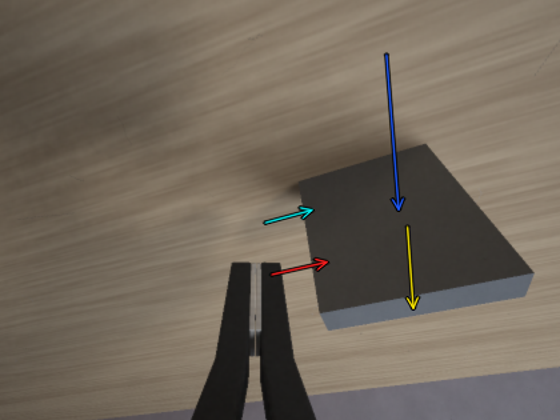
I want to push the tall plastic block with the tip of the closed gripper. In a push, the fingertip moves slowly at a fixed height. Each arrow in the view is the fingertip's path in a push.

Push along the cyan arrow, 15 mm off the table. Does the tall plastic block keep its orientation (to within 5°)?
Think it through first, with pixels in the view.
The push goes from (265, 222) to (311, 210).
In the view, it goes mostly right.
The center of mass is at (383, 224). Projected to the push's height, it's at (369, 193).
The push's line passes through the center of mass.
Pushing right, through the center of mass, slides it with almost no turn.
Answer: Yes.
